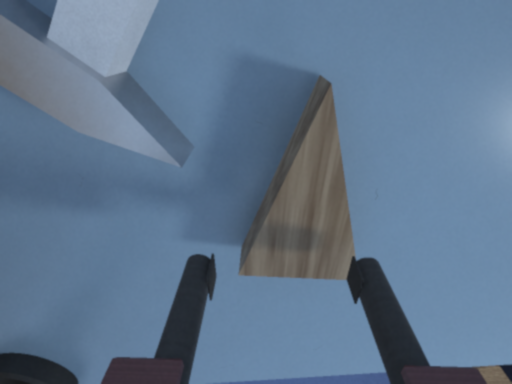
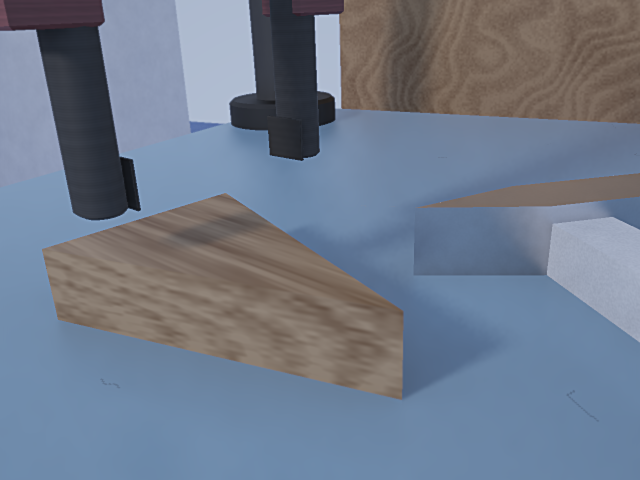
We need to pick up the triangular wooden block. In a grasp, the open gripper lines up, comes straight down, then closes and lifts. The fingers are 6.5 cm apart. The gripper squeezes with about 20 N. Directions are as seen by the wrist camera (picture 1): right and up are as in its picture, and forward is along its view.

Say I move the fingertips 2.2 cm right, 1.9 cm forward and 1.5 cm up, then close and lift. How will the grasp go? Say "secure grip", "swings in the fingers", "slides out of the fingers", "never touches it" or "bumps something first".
bumps something first

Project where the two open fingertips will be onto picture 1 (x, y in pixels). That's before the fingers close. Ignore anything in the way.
(259, 228) and (375, 230)

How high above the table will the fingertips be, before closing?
1.4 cm

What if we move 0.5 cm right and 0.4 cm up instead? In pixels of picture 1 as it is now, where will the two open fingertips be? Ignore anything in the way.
(226, 256) and (359, 258)

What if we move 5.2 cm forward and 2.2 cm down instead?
(226, 275) and (321, 277)

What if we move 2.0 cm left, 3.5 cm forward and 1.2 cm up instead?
(192, 230) and (297, 231)
